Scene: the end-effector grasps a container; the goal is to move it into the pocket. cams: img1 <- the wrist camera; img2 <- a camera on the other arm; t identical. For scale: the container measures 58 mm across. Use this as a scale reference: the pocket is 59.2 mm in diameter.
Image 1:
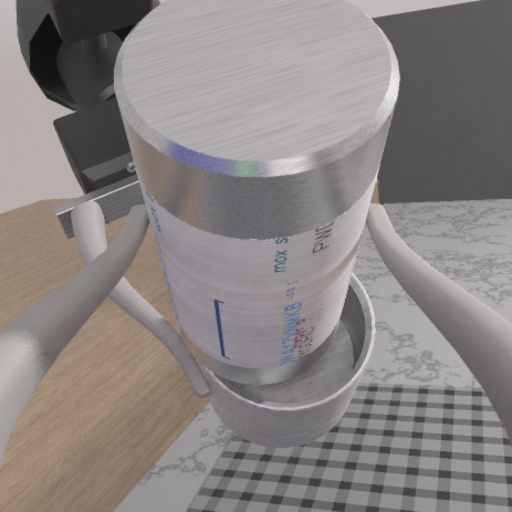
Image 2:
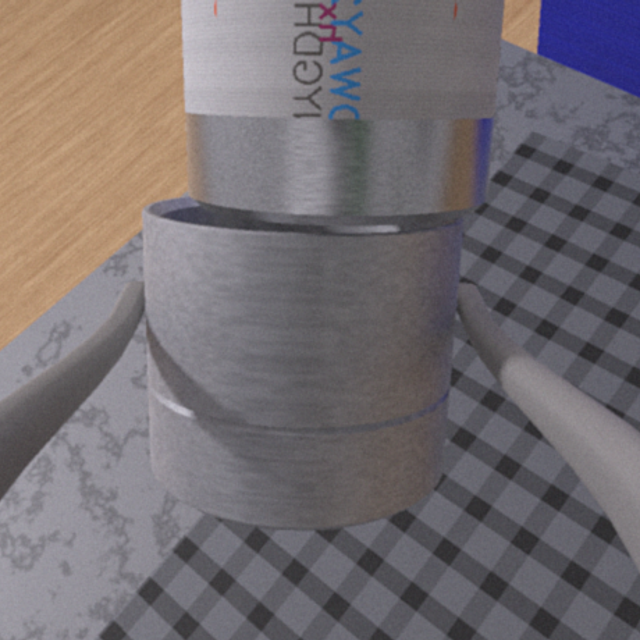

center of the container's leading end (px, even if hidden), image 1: (258, 308)
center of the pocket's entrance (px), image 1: (283, 320)
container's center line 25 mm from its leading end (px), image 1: (258, 274)
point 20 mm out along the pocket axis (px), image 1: (285, 295)
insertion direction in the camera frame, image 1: [0.00, 0.51, 0.86]
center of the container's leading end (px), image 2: (336, 202)
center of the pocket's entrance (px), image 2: (303, 209)
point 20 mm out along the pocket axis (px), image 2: (306, 109)
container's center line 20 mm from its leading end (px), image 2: (339, 96)
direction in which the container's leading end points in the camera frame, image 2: [-0.02, 0.95, 0.31]
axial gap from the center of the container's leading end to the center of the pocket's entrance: 2.4 mm
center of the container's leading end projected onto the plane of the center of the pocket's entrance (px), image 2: (336, 214)
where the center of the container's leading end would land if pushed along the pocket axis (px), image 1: (258, 311)

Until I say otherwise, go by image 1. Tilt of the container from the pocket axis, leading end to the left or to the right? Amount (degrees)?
0°

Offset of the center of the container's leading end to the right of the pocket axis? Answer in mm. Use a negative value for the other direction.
-9.4

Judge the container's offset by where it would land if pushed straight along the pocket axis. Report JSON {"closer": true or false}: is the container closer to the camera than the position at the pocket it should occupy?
{"closer": false}

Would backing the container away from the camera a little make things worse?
Yes

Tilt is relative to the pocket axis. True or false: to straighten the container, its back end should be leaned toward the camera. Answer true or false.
true

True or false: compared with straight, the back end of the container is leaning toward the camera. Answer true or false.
false
